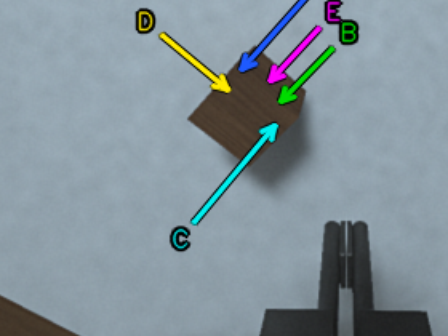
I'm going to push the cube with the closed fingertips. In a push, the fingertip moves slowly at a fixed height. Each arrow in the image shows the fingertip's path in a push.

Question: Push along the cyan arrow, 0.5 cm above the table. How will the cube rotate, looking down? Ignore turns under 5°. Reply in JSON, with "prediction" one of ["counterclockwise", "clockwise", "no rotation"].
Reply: {"prediction": "counterclockwise"}
